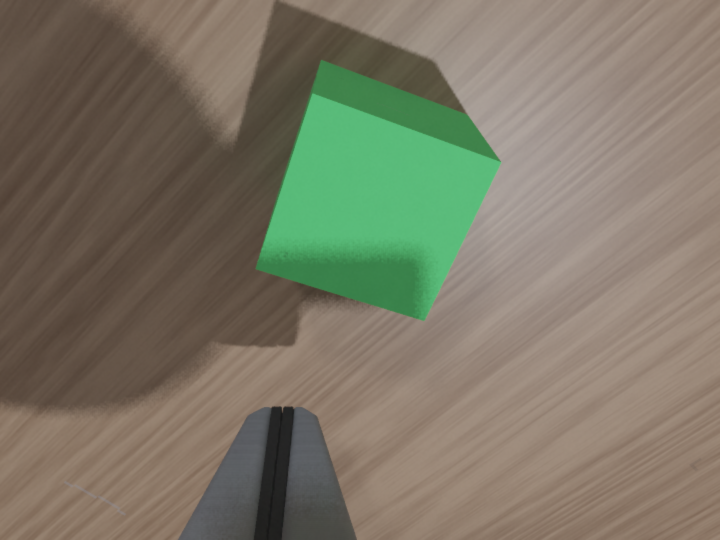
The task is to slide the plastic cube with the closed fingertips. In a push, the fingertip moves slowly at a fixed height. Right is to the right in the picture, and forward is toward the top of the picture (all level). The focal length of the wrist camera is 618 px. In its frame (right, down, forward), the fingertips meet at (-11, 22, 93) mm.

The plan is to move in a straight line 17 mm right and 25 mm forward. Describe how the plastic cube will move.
It slides, and turns counterclockwise by about 20° (seen from above).

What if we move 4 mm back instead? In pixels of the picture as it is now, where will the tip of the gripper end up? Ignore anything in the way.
(285, 435)

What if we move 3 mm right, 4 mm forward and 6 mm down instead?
(304, 367)
